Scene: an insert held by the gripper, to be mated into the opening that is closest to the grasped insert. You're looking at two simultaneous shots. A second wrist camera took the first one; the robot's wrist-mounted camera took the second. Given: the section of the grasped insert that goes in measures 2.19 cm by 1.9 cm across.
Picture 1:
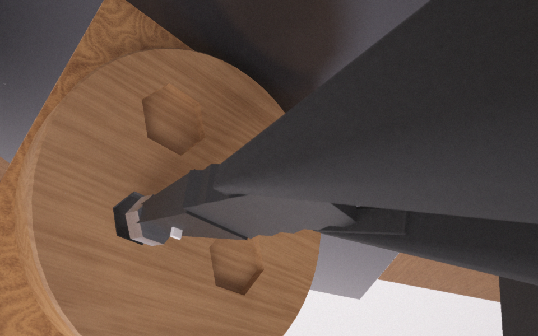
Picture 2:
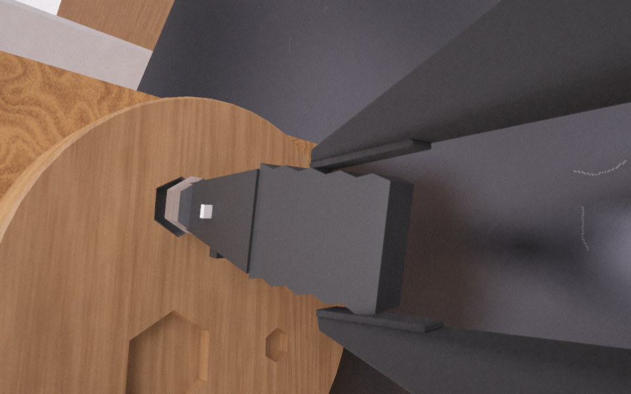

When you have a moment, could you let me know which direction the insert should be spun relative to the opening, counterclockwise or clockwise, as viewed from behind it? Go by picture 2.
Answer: Clockwise
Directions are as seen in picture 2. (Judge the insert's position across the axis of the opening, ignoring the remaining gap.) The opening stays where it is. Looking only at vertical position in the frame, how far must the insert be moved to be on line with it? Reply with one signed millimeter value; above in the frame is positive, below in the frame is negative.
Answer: -0.7 mm
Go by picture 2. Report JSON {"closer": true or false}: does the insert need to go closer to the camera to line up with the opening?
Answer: {"closer": false}
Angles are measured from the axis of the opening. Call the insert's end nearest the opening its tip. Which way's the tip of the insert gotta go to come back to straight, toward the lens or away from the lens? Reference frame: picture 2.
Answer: Away
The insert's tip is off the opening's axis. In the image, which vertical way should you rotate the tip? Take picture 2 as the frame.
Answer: Down
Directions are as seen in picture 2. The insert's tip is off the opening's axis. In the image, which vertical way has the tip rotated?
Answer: Up
